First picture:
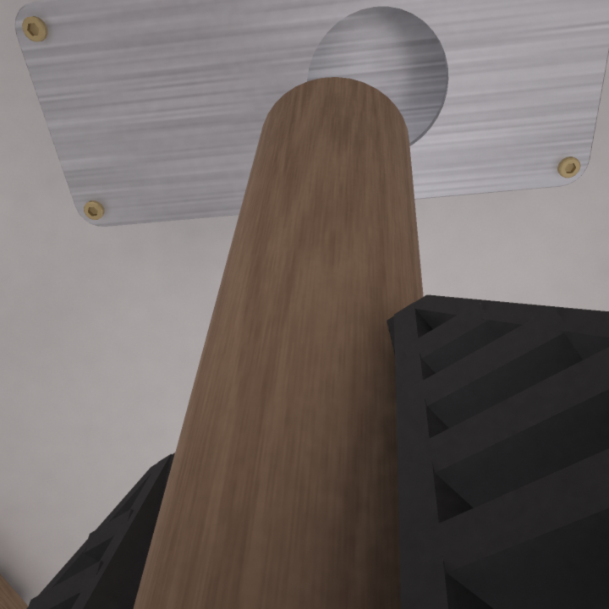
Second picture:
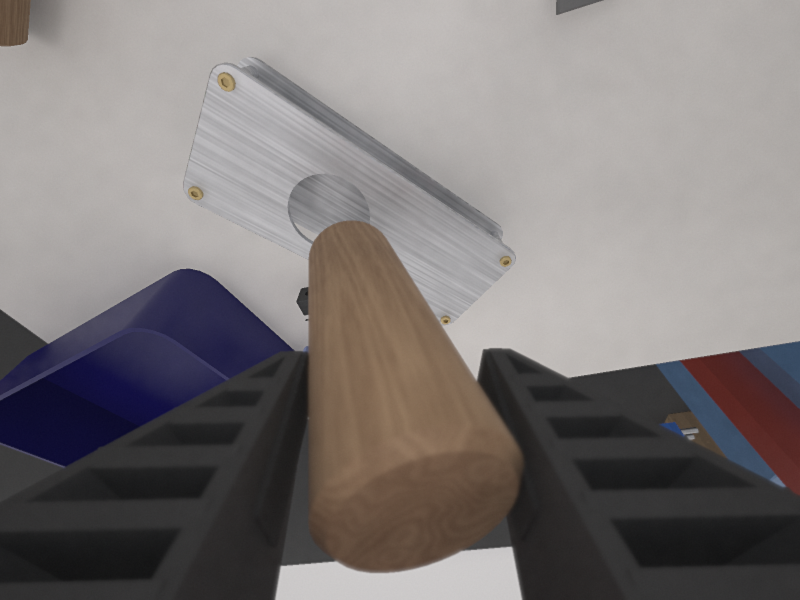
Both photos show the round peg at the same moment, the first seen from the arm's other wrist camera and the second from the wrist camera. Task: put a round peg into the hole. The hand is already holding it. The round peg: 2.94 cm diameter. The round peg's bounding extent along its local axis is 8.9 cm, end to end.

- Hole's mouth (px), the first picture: [377, 87]
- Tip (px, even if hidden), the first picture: [334, 144]
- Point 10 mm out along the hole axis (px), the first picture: [381, 94]
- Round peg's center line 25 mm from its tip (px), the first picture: [327, 224]
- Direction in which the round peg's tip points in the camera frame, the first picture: [0.08, -0.74, 0.67]
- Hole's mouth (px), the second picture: [329, 214]
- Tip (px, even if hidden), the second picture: [351, 259]
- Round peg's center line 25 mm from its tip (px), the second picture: [360, 291]
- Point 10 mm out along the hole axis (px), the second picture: [325, 225]
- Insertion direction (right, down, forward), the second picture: [-0.01, -0.64, 0.77]
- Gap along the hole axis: 31.2 mm
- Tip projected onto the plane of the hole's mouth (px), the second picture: [358, 219]
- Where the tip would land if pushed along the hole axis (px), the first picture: [331, 112]
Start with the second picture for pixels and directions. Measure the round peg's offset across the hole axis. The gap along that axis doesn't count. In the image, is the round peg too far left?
No
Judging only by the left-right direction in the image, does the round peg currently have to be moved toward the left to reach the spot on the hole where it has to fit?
Yes
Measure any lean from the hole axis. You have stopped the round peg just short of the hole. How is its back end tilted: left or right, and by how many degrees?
Right, 9°
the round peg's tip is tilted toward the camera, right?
no
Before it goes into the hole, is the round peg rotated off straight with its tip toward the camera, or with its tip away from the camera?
It's rotated with its tip away from the camera.
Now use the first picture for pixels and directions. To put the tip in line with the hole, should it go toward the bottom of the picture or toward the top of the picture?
Up
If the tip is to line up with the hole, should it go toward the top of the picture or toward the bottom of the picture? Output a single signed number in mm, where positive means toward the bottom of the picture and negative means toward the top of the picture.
-5.9
